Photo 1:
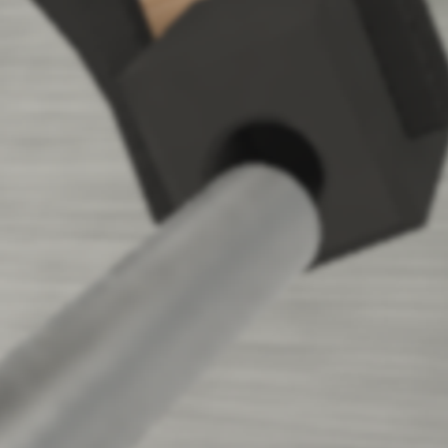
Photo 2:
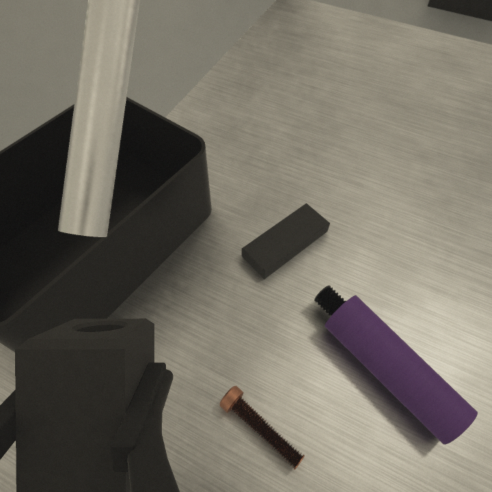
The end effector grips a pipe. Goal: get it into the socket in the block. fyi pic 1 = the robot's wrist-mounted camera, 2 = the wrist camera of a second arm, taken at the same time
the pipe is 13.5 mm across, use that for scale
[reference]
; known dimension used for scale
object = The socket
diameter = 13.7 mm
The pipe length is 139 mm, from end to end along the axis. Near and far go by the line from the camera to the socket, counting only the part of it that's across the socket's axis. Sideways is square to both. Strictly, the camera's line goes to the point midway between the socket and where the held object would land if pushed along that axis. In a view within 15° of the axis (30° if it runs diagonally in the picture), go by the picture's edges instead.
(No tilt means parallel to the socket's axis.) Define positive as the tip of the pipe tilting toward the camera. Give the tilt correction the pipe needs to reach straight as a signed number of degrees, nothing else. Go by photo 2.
6
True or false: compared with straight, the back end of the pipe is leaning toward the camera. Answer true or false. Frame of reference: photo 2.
true
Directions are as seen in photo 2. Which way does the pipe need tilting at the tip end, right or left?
Right
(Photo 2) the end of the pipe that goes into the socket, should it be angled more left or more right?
right
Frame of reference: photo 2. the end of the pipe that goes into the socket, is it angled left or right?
left
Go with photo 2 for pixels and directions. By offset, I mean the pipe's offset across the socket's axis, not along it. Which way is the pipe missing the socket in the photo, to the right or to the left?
It's missing it to the left.
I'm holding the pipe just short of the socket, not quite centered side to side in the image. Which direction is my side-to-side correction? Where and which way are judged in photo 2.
Rightward.
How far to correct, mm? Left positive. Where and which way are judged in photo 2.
-4.7 mm
